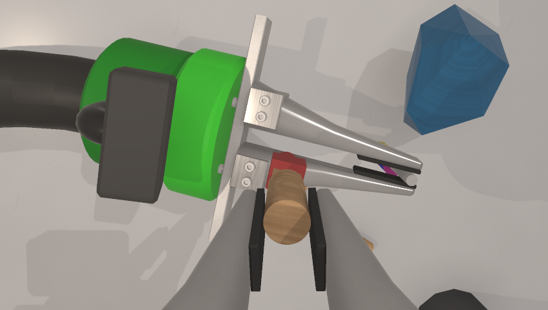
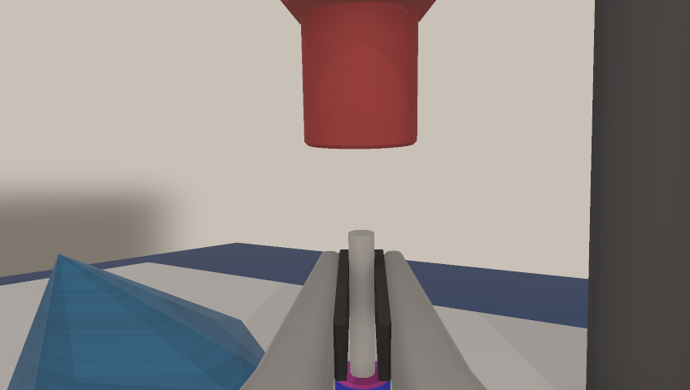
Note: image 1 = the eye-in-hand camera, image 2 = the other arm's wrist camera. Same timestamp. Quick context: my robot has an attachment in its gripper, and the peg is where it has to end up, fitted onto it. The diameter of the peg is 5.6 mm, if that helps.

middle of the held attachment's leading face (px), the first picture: (285, 162)
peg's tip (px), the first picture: (412, 180)
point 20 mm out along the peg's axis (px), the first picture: (425, 192)
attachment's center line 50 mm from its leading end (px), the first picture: (286, 199)
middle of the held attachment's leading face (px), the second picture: (360, 144)
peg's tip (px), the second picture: (361, 232)
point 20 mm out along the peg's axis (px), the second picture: (360, 139)
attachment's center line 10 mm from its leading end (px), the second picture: (359, 26)
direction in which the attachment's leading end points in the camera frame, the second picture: [0.02, 0.98, 0.18]
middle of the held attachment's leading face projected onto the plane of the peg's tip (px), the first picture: (285, 151)

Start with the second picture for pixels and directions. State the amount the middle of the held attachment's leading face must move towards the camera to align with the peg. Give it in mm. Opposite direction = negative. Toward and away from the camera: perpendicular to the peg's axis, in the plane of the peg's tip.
-63.0

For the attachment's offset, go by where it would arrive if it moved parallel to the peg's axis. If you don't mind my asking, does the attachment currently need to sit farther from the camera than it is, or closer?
farther
